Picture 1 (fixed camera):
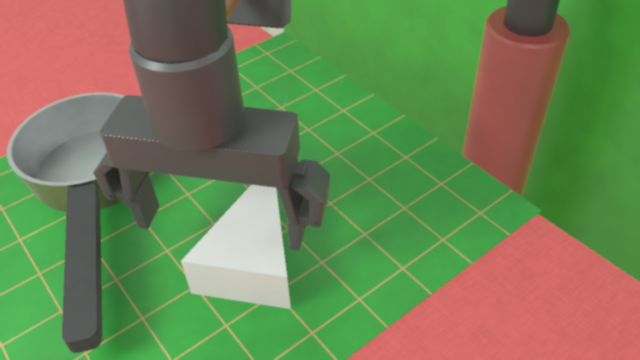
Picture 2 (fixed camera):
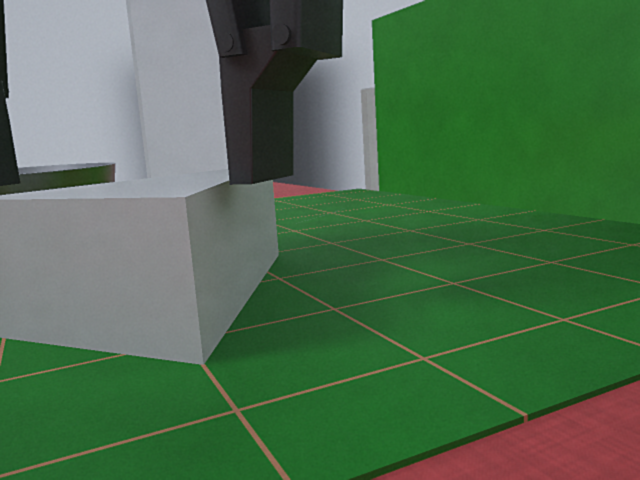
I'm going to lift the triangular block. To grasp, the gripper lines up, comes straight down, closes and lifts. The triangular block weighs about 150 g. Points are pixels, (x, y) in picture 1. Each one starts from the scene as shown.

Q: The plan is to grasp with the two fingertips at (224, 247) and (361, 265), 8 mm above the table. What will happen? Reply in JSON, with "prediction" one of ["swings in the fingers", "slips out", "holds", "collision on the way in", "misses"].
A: {"prediction": "collision on the way in"}

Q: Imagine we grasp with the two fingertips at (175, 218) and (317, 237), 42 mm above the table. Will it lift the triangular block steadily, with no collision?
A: No

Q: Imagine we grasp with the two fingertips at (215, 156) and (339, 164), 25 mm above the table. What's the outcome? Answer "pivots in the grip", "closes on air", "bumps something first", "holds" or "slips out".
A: closes on air

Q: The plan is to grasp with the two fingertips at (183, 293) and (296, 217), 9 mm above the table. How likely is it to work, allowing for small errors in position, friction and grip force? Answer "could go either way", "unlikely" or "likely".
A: likely
